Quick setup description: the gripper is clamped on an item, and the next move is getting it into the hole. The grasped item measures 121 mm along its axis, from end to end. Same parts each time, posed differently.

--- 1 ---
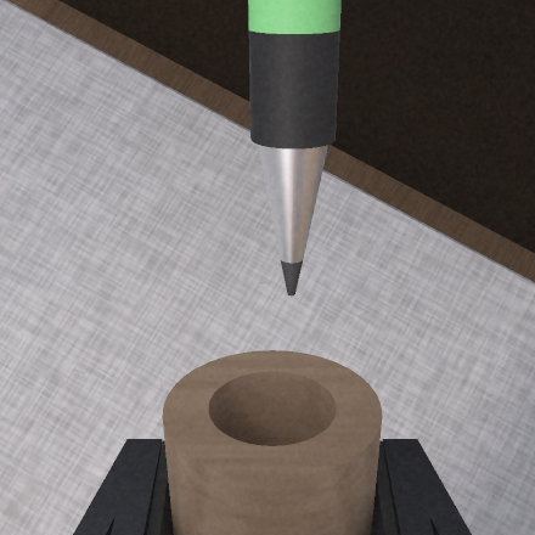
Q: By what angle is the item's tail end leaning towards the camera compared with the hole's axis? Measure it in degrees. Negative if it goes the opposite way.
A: 0
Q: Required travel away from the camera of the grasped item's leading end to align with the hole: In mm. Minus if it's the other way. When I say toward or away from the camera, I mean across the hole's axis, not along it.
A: 1.8
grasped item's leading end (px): (291, 294)
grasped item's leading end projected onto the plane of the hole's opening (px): (289, 415)
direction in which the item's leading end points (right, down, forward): [0.00, 0.88, 0.48]
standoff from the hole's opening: 14.9 mm

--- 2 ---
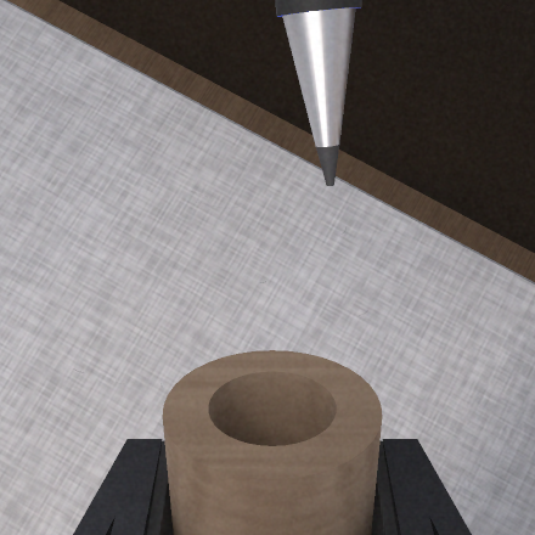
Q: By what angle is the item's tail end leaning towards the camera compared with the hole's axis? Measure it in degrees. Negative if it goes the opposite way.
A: -6
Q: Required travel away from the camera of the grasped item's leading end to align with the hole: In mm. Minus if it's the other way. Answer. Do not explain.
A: -1.8
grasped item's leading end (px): (330, 185)
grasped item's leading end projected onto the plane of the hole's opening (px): (321, 397)
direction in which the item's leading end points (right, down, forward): [0.10, 0.92, 0.38]
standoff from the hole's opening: 24.9 mm

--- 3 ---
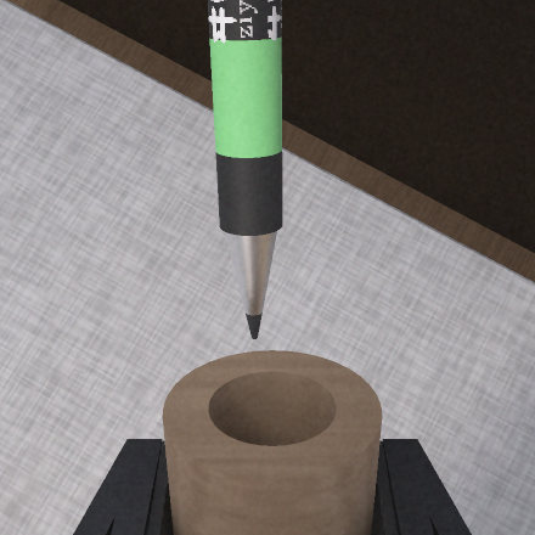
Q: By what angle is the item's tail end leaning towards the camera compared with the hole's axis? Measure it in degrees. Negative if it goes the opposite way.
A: -1
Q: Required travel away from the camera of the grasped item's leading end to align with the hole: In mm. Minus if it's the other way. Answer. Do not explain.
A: -14.0
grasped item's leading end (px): (254, 337)
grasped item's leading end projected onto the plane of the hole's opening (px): (254, 343)
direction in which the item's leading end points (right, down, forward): [0.01, 0.88, 0.47]
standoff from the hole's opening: 0.9 mm

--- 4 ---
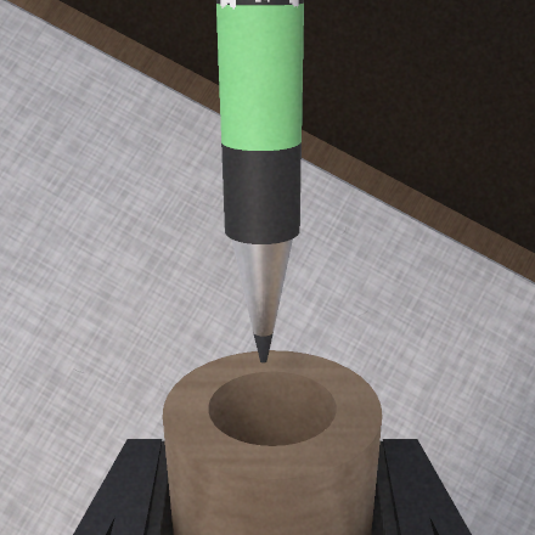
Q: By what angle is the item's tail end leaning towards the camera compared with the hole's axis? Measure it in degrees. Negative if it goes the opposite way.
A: 0
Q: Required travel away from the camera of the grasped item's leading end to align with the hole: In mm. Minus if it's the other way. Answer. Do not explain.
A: -1.6
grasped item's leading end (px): (263, 361)
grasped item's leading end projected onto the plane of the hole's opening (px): (263, 397)
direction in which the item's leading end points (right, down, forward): [0.00, 0.88, 0.48]
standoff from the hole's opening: 4.9 mm
